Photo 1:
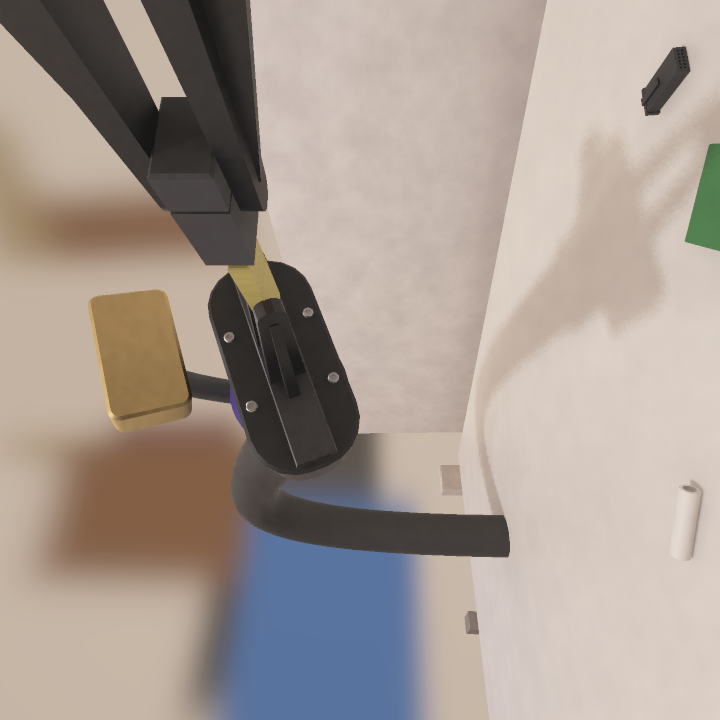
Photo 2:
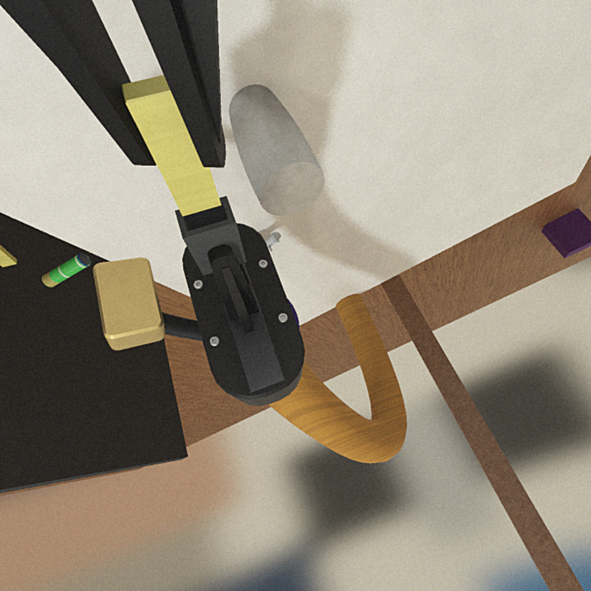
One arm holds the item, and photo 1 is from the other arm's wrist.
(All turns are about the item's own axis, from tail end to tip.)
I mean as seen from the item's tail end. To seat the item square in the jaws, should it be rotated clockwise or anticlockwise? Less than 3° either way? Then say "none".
Clockwise
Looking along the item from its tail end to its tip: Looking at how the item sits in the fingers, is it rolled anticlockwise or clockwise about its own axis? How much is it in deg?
21° anticlockwise
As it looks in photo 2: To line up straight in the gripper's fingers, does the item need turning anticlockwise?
No
